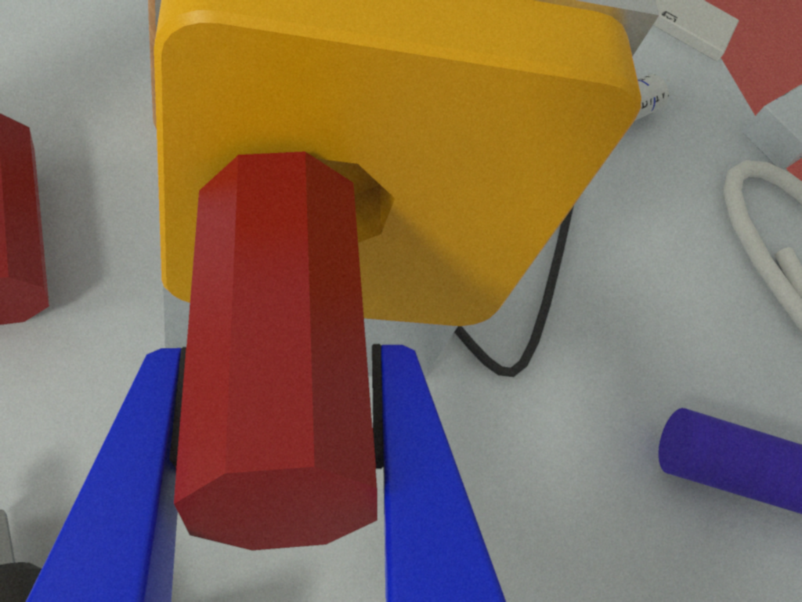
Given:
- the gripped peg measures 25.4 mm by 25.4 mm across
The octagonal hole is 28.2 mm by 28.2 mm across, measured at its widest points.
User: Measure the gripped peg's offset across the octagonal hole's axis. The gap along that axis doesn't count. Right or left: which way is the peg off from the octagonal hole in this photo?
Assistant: It's off to the left.
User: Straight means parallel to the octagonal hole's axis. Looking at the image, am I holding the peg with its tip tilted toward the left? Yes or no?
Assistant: Yes
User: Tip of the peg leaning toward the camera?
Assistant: No
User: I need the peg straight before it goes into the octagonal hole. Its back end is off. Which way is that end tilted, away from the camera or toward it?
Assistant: Toward the camera.
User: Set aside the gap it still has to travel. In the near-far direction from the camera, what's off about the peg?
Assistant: It's too near the camera.
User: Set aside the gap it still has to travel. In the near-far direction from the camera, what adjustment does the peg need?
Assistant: Move it farther from the camera.
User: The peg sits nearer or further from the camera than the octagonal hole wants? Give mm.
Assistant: Nearer, 4.9 mm.
